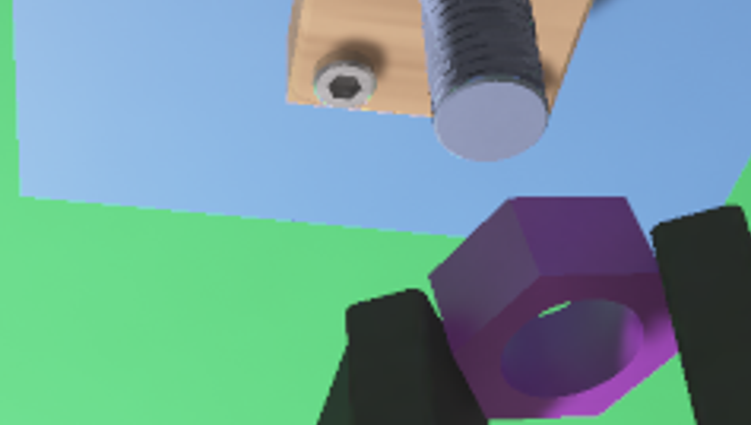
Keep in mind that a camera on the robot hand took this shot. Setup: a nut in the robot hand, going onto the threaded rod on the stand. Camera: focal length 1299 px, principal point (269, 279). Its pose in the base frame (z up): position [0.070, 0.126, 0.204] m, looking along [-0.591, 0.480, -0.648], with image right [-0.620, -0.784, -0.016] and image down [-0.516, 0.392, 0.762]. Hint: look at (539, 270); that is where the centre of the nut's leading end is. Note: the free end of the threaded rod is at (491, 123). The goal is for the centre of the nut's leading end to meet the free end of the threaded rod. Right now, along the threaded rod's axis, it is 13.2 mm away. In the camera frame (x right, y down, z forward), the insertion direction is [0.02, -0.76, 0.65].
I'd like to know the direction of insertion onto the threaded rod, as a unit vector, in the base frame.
[0.00, 0.00, -1.00]
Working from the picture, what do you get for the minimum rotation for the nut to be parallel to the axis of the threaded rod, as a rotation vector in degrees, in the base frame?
[-10, 2, 0]
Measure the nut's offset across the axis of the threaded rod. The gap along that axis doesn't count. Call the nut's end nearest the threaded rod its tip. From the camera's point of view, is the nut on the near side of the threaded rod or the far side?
The far side.
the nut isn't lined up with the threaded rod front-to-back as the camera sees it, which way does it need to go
forward, toward the camera
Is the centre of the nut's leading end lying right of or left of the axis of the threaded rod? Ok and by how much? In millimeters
2.0 mm right
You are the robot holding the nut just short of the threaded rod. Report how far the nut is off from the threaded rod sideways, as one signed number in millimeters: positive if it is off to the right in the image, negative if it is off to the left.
+2.0 mm
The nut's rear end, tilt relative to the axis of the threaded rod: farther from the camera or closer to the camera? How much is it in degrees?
2° closer
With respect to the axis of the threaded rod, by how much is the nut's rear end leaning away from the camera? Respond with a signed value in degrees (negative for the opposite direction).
-2
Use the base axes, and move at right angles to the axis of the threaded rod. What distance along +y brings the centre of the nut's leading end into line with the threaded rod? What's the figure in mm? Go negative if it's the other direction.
0.1
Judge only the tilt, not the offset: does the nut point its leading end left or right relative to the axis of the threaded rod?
left
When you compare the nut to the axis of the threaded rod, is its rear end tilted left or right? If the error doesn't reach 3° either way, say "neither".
right
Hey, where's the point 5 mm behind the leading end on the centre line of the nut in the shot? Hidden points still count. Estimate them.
(557, 316)
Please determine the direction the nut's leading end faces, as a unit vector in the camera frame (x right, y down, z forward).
[-0.14, -0.71, 0.69]
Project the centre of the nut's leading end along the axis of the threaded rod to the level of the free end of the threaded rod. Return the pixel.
(520, 153)
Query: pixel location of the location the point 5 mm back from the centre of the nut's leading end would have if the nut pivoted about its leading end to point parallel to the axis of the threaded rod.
(546, 319)
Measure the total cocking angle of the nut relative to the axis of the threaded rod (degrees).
10
